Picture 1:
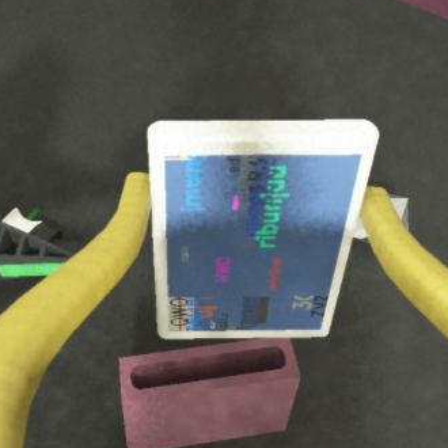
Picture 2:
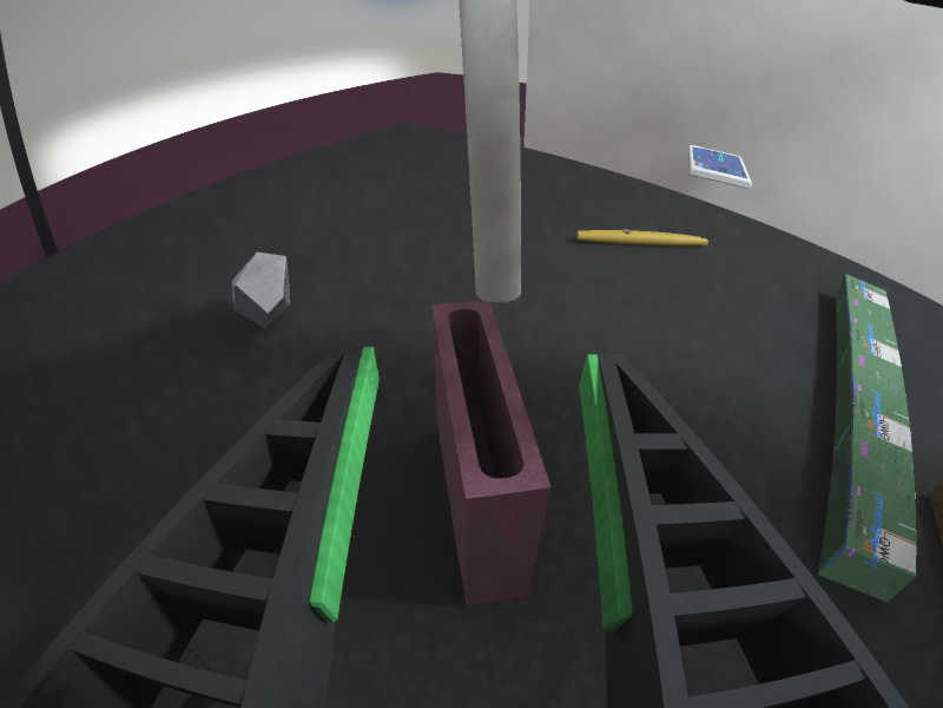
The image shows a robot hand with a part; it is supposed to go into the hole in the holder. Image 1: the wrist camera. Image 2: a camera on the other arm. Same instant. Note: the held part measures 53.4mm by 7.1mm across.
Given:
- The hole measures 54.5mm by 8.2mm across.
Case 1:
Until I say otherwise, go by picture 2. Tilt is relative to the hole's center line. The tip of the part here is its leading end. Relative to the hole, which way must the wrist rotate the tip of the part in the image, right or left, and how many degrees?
Left, 3 degrees

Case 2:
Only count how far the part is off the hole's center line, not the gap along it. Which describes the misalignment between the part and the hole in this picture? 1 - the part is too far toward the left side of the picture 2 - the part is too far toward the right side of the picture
2

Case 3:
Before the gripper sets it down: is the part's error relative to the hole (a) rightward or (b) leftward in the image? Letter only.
a

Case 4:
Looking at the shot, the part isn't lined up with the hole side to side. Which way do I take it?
Left

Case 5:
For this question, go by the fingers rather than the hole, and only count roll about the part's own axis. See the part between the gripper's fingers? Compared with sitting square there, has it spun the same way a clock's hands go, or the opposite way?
It has spun the opposite way to a clock's hands, by 4°.

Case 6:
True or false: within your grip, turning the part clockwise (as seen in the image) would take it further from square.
False

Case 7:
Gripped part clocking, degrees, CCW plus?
+4°

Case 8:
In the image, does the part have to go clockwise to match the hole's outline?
No.

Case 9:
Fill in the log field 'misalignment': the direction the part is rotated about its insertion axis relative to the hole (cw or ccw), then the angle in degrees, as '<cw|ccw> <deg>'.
cw 8

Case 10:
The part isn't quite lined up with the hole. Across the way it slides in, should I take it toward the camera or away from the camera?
toward

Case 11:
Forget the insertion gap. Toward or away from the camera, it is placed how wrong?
Too far away from the camera

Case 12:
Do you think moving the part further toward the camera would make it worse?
No
